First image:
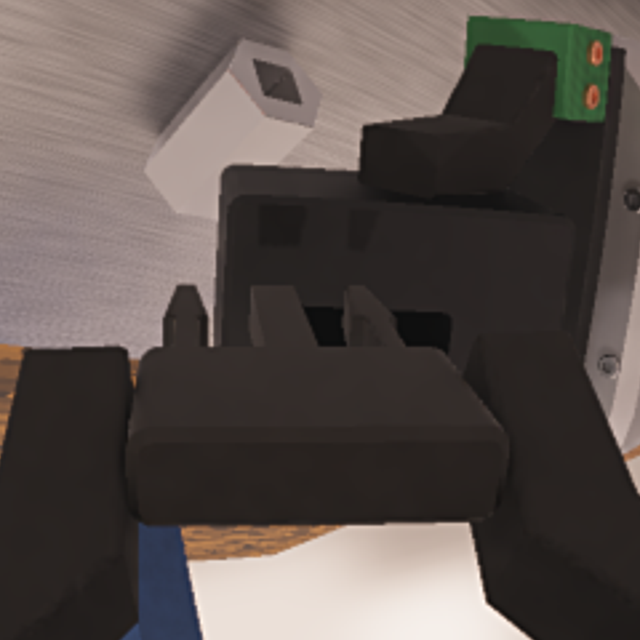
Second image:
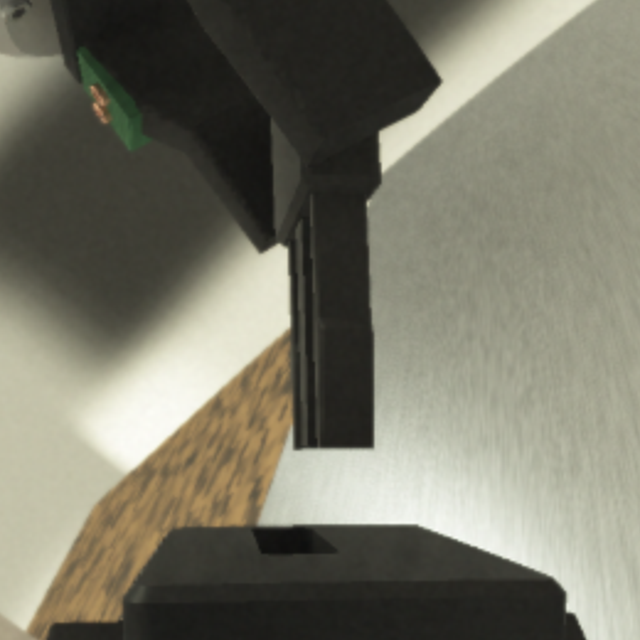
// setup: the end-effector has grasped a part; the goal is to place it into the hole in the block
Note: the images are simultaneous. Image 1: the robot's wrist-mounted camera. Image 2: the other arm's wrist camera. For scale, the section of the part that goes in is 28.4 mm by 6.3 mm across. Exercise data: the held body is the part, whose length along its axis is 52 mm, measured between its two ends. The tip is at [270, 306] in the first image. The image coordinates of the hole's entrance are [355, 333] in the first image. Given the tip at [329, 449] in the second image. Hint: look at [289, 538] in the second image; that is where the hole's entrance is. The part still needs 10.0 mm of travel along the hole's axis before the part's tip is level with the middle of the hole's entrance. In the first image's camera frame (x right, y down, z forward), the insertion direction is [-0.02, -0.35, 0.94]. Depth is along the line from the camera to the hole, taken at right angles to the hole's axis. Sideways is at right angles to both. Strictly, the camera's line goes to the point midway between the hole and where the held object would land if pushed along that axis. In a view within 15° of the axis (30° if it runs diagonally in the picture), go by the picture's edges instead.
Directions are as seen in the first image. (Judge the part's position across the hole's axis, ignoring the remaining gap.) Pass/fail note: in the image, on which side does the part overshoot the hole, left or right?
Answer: Left

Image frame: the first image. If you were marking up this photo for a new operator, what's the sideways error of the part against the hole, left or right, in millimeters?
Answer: Left, 9.4 mm
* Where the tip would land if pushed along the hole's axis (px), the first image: [265, 287]
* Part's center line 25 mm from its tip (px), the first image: [290, 369]
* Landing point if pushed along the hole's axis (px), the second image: [330, 527]
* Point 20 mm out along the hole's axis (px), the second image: [286, 359]

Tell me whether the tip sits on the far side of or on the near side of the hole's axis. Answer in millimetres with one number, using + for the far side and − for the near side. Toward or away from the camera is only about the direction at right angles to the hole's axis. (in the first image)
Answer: -11.9

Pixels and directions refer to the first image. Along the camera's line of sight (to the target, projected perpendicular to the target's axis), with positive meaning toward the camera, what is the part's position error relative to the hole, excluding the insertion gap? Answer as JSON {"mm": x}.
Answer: {"mm": 11.9}
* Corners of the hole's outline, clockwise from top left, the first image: [257, 303], [453, 313], [447, 361], [253, 353]
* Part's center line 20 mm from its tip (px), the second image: [325, 294]
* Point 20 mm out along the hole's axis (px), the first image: [380, 380]

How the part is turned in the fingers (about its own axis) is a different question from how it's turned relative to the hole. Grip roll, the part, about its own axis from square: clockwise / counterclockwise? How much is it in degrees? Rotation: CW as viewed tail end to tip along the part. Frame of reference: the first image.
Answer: Clockwise, 2 degrees
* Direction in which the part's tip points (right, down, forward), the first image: [-0.02, -0.35, 0.94]

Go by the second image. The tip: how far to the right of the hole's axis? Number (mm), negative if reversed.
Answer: 4.9

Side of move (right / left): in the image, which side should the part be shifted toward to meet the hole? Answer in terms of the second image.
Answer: Left

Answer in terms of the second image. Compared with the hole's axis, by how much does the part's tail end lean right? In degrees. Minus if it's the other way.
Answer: 0
